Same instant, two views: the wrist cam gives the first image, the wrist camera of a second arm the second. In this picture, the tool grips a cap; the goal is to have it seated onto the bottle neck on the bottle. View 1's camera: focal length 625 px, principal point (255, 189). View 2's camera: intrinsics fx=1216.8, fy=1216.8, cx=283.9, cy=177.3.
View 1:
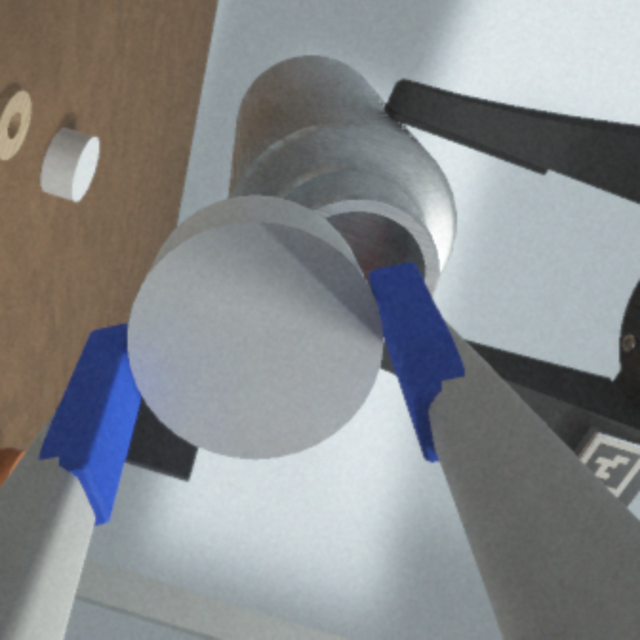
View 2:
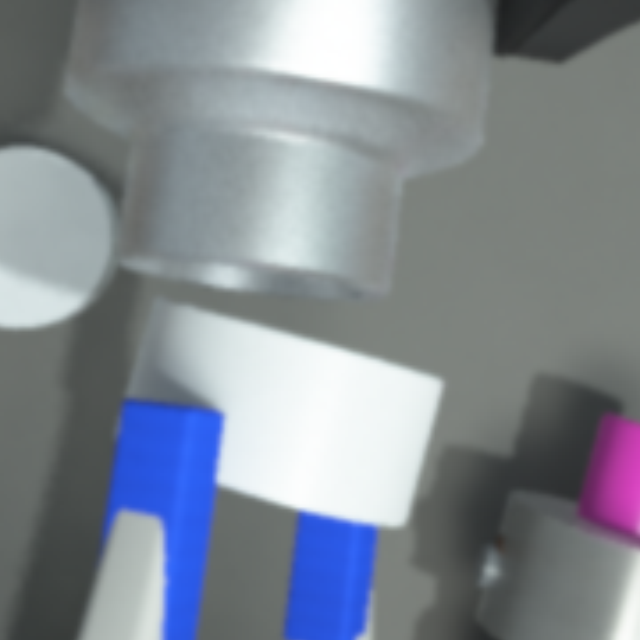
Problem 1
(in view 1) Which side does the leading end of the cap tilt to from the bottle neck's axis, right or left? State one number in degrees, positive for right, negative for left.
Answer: -1.3

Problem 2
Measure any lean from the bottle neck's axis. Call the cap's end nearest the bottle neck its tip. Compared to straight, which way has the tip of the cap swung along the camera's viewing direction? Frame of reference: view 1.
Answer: Away from the camera

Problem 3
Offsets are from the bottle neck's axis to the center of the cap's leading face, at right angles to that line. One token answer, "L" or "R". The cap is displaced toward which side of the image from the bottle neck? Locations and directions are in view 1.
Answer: L

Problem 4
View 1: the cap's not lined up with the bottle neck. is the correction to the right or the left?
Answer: to the right

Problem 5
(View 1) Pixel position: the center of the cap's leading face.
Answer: (255, 299)

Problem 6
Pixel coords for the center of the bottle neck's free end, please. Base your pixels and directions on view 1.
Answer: (353, 276)

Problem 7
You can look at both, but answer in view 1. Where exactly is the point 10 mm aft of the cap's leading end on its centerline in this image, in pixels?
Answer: (255, 323)

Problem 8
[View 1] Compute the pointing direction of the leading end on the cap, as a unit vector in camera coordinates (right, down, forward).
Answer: [0.00, -0.20, 0.98]

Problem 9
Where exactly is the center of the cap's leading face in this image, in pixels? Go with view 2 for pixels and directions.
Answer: (298, 338)

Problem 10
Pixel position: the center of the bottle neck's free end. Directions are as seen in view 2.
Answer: (251, 281)

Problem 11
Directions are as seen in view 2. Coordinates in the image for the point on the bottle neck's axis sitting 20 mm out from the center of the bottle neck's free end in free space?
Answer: (227, 457)

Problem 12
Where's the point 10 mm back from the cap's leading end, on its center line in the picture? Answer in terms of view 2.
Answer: (277, 414)

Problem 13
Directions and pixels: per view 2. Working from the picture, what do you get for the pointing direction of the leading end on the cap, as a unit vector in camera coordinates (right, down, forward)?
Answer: [0.28, -0.95, 0.13]

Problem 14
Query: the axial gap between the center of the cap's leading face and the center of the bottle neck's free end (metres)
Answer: 0.0049

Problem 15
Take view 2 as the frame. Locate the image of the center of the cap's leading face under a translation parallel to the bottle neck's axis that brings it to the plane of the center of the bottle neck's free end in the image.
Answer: (303, 300)

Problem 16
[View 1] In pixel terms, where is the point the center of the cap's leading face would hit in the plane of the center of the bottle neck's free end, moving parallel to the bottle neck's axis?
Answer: (255, 286)

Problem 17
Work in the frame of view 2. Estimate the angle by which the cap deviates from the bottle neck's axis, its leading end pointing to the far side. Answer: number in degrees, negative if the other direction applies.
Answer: -2.5

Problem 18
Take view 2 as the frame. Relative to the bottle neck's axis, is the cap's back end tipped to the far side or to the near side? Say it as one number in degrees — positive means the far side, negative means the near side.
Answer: 2.5

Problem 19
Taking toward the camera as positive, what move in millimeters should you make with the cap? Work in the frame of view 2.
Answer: 16.9 mm

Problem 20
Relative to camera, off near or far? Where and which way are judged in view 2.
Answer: Far
